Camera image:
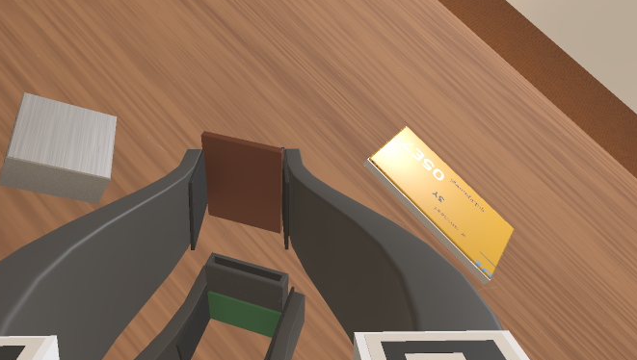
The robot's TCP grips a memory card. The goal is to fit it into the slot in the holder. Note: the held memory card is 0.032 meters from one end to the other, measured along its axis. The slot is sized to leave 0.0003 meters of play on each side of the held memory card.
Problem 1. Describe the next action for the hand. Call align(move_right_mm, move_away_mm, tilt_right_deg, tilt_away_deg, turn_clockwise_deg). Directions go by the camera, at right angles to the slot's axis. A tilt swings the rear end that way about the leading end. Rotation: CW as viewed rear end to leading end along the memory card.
align(-0.2, 0.1, 0, 0, 0)

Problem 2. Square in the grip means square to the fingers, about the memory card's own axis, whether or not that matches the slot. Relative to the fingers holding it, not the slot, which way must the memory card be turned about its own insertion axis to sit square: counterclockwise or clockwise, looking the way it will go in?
Counterclockwise
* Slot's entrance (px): x=246, y=268
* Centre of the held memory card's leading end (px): x=245, y=222
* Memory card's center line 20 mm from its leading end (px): x=243, y=173
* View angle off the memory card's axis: 44 degrees
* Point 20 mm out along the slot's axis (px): x=244, y=226
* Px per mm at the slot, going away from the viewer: 2.3
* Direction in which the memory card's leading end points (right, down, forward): [-0.01, 0.80, 0.60]
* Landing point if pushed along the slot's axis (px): x=246, y=268
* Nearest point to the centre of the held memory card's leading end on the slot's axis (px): x=244, y=222
